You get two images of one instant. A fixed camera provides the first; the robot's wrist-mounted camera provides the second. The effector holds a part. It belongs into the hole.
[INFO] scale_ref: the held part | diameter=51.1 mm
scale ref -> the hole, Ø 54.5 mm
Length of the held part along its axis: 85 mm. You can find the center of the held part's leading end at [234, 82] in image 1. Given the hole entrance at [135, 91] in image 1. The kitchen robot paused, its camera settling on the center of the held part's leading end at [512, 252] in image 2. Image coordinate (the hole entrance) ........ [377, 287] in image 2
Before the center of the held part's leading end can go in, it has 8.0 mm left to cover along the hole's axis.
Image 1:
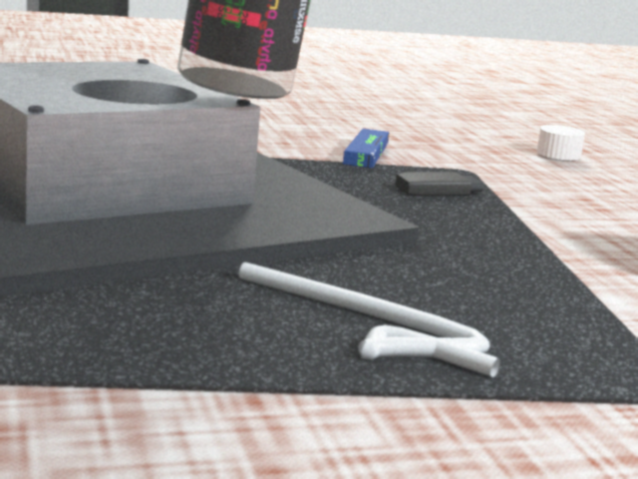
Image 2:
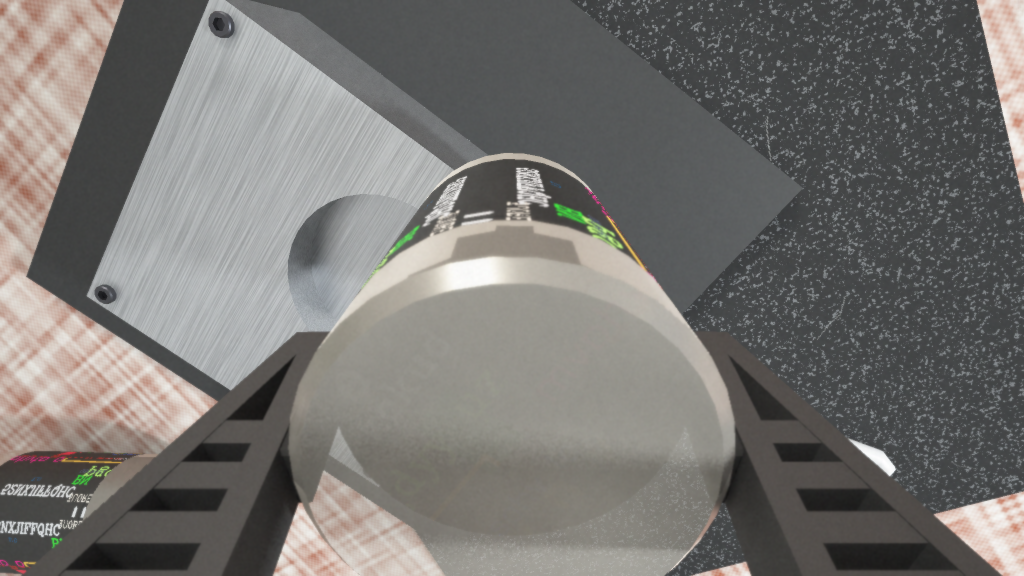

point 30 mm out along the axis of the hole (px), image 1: [138, 22]
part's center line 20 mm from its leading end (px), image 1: [242, 37]
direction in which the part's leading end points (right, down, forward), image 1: [-0.21, 0.91, 0.35]
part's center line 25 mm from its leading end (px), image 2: [512, 287]
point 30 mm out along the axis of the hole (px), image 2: [331, 331]
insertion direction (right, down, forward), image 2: [0.13, -0.35, 0.93]
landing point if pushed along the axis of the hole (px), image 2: [515, 244]
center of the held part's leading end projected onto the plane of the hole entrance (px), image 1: [233, 100]
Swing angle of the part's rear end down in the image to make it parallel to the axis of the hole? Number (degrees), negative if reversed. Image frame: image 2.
-1
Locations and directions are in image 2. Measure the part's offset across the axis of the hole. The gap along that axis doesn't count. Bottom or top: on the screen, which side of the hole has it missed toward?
top
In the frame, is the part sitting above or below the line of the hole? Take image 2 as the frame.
Above
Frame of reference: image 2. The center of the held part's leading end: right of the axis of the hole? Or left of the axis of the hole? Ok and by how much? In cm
4.05 cm right
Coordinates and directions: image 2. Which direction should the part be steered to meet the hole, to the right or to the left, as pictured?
It should be steered to the left.
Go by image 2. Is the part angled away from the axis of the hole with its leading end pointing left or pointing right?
left
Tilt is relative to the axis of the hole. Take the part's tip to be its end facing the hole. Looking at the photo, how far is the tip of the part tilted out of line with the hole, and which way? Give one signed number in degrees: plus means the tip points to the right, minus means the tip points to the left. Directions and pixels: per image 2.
-7°
